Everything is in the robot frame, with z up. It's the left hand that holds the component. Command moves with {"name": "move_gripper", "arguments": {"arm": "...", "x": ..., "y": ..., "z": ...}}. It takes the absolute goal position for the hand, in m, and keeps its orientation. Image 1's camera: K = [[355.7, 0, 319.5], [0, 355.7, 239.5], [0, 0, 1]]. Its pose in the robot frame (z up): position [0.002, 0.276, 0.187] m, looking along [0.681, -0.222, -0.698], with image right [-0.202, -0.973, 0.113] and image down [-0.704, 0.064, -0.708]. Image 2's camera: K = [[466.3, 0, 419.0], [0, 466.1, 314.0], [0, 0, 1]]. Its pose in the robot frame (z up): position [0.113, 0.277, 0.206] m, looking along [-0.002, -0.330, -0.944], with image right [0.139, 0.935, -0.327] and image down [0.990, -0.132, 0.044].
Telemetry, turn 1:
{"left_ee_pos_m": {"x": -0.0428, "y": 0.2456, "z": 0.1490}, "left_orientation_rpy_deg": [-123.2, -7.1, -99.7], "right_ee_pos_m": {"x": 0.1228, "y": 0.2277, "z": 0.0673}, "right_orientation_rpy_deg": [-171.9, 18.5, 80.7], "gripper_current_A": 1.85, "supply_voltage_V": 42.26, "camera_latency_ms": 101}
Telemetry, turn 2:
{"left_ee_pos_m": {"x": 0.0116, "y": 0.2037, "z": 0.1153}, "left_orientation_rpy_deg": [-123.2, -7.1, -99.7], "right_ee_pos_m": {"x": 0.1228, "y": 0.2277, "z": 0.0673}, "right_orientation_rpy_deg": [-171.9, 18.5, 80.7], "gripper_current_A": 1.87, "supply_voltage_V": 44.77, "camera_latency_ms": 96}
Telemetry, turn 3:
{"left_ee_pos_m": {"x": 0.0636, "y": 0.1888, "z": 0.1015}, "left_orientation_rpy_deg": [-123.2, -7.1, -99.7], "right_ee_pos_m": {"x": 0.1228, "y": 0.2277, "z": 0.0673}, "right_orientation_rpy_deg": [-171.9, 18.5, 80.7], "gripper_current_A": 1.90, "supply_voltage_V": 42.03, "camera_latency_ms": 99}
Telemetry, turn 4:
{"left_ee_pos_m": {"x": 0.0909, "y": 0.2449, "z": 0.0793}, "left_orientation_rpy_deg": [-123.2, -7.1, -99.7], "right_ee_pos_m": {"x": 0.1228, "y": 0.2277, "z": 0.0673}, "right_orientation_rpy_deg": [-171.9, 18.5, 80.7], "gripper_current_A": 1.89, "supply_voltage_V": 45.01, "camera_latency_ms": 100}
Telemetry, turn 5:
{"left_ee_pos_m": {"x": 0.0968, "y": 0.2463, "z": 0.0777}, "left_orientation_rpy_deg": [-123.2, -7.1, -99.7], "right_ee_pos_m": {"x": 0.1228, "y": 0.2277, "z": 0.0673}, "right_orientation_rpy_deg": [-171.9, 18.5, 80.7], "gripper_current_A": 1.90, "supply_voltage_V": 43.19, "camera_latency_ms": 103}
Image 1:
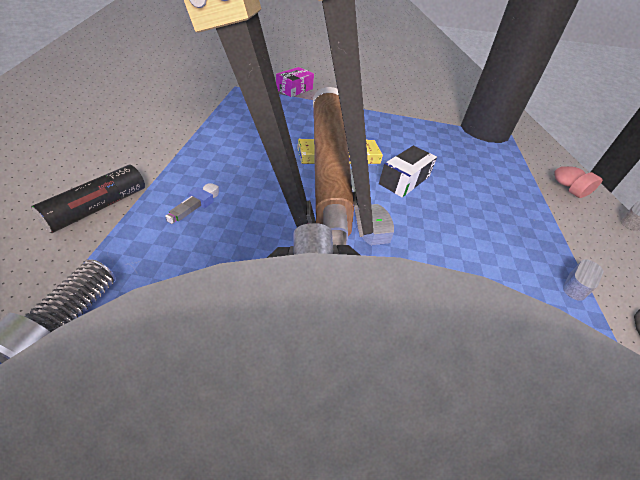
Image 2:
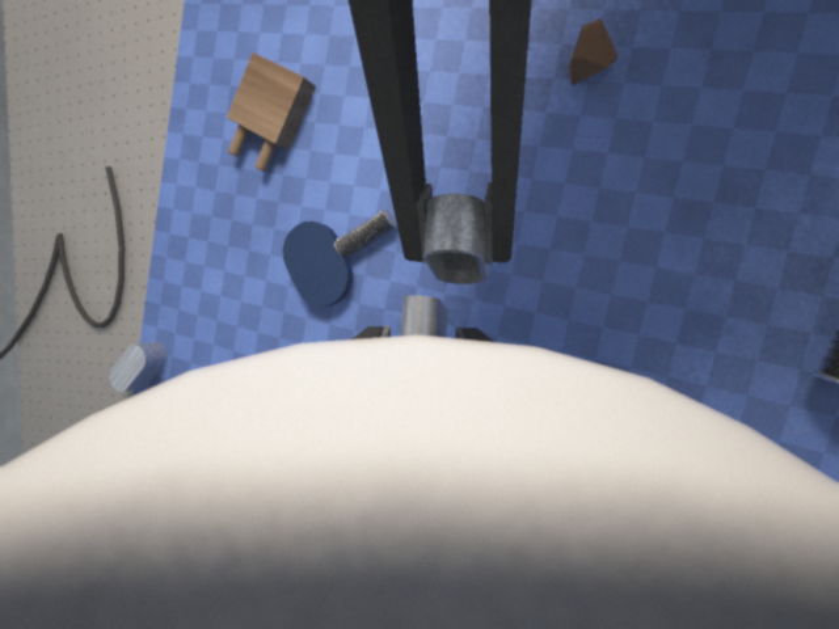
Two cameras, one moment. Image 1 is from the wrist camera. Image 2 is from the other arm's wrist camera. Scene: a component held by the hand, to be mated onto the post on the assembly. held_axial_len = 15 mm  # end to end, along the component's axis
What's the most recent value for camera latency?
103 ms

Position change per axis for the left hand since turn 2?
{"x": 0.0852, "y": 0.0426, "z": -0.0376}

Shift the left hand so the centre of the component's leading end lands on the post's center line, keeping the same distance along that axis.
{"name": "move_gripper", "arguments": {"arm": "left", "x": 0.0973, "y": 0.2344, "z": 0.0664}}
